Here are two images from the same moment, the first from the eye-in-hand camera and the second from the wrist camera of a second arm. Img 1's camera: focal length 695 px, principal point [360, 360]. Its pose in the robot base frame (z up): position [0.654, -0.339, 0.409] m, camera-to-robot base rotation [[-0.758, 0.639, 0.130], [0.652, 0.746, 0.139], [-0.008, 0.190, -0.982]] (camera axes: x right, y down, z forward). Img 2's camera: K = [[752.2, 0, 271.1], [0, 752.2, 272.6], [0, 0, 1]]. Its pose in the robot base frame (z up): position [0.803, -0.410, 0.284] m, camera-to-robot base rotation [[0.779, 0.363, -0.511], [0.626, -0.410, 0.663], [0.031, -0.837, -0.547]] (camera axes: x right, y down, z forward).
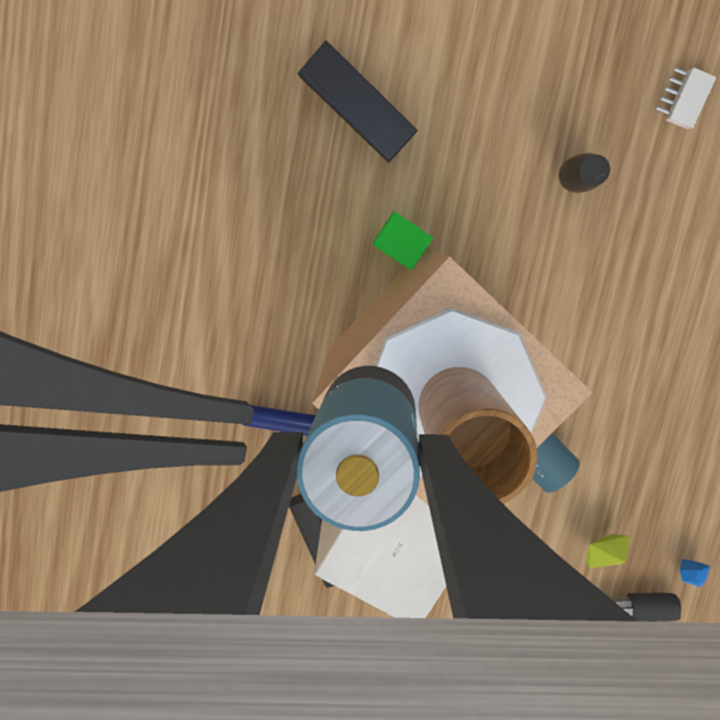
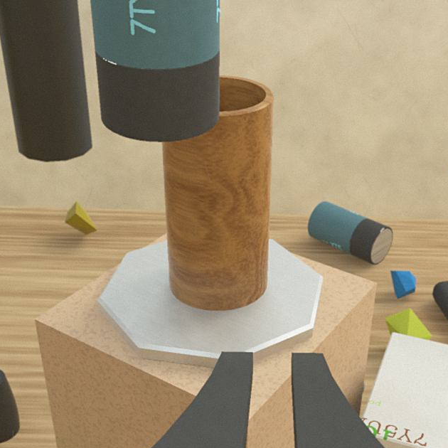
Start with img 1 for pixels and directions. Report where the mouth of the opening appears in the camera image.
[485, 459]
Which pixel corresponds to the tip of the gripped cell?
[369, 410]
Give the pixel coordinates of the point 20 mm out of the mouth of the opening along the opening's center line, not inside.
[498, 484]
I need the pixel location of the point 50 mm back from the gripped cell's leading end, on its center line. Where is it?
[357, 474]
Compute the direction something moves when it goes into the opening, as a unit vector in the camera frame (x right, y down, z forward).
[0.01, -0.19, 0.98]
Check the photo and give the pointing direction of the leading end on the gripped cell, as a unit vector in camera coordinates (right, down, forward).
[0.06, -0.20, 0.98]
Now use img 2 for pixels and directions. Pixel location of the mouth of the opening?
[216, 93]
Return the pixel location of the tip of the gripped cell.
[160, 117]
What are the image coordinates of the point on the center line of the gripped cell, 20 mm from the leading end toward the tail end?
[156, 27]
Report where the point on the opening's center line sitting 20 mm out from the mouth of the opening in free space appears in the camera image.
[216, 17]
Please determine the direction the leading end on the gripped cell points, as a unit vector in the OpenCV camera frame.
[-0.05, 0.81, 0.59]
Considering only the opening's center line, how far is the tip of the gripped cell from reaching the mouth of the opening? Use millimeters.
7.5 mm
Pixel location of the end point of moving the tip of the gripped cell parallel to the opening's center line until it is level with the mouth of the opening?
[162, 148]
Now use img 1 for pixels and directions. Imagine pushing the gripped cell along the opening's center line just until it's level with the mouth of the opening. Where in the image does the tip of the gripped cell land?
[369, 403]
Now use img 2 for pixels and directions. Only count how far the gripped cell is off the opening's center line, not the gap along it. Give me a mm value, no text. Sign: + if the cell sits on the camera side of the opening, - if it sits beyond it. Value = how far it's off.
35.7
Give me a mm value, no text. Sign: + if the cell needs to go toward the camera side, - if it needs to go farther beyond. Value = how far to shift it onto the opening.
-35.7
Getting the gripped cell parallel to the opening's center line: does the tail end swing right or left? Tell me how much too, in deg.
left, 1°
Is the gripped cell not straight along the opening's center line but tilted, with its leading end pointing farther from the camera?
yes
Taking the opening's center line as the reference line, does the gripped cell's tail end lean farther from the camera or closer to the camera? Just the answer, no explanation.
closer
